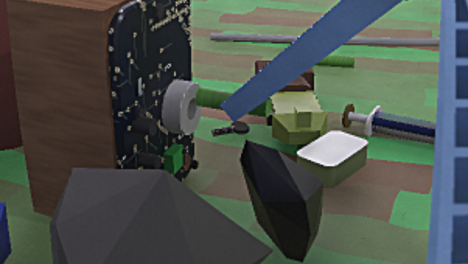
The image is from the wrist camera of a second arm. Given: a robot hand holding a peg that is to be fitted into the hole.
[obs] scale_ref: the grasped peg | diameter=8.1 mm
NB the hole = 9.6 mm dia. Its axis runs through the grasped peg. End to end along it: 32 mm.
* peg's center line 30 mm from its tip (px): (265, 107)
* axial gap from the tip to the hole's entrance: 2 mm
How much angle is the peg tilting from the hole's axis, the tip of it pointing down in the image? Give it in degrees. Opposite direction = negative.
0
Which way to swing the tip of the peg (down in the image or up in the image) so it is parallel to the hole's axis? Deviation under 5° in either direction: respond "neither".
neither
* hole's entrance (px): (192, 109)
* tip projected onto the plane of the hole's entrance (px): (195, 96)
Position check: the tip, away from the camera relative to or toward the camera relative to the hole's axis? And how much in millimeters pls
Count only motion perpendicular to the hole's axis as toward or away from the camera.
away, 2 mm
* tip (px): (199, 96)
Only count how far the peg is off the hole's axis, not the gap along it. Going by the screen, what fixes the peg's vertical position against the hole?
Bring it lower
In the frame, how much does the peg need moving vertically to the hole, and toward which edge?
6 mm, toward the bottom edge
